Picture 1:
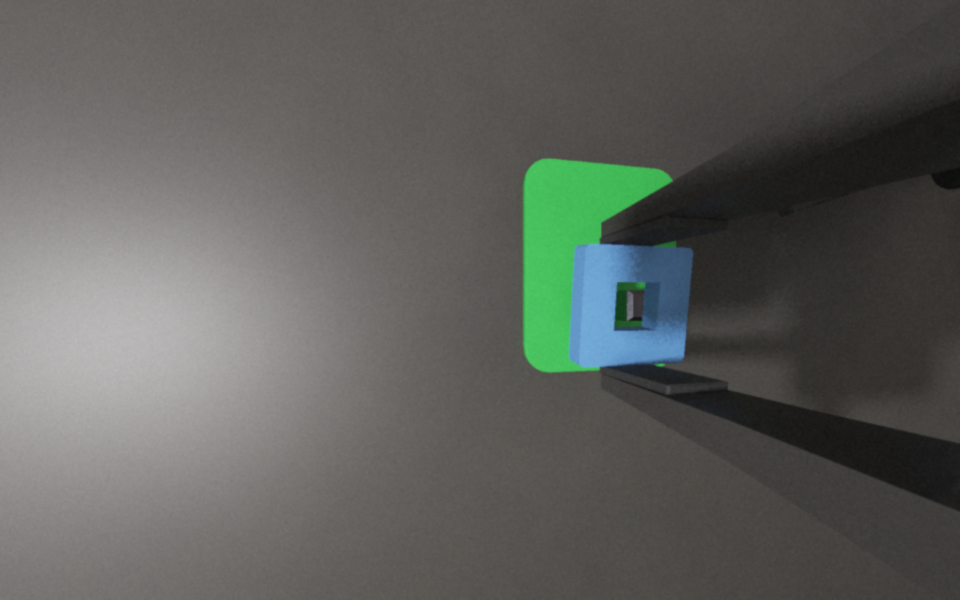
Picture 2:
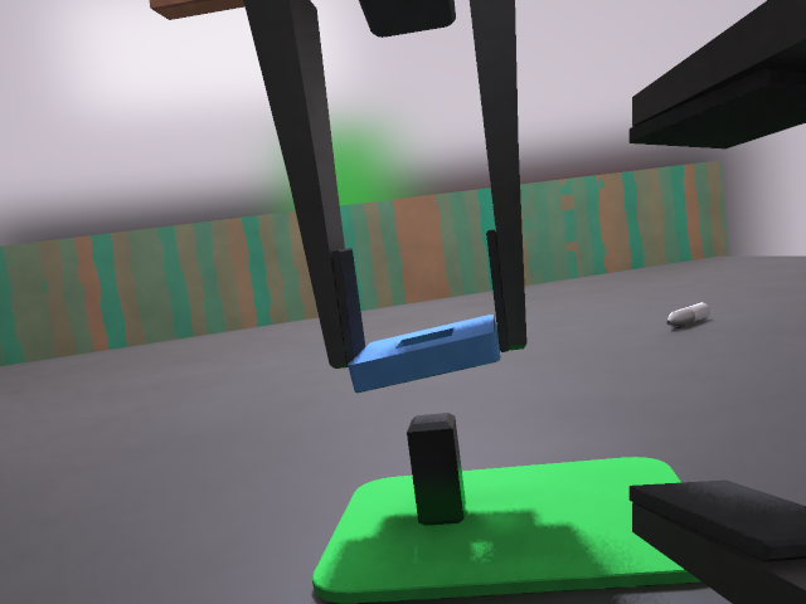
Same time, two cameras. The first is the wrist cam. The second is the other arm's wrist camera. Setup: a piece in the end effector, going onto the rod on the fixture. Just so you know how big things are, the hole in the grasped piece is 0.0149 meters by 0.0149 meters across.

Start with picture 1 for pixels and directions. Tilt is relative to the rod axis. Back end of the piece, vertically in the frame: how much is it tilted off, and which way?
7°, down
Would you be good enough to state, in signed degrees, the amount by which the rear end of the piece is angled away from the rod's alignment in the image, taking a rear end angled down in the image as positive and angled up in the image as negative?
+7°
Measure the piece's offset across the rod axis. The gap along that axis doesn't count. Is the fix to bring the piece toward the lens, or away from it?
Away from the lens, 15.1 mm.
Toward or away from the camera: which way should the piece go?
Away from the camera
